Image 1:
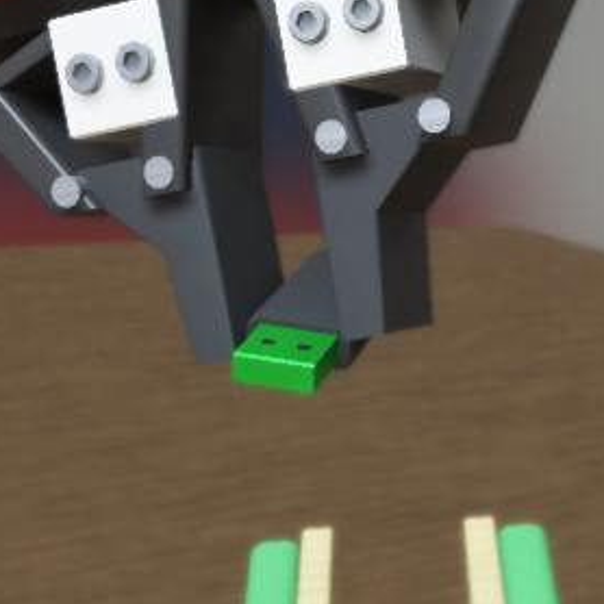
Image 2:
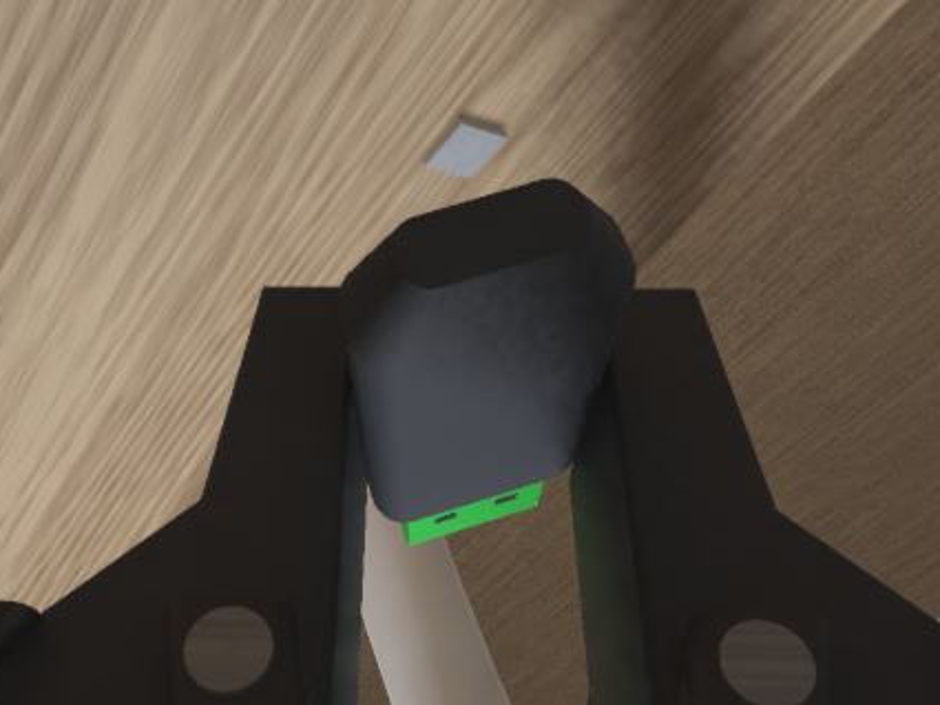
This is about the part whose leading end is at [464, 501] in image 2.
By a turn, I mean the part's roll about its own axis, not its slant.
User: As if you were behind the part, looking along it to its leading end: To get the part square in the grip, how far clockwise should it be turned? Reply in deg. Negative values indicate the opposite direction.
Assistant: 19

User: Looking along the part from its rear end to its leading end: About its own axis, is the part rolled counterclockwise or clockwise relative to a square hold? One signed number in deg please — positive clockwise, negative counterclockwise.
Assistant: -19

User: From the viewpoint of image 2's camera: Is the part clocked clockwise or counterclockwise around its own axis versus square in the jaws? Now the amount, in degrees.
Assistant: Counterclockwise, 19°

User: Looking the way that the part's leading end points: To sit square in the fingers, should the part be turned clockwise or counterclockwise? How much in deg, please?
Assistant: Clockwise, 19°
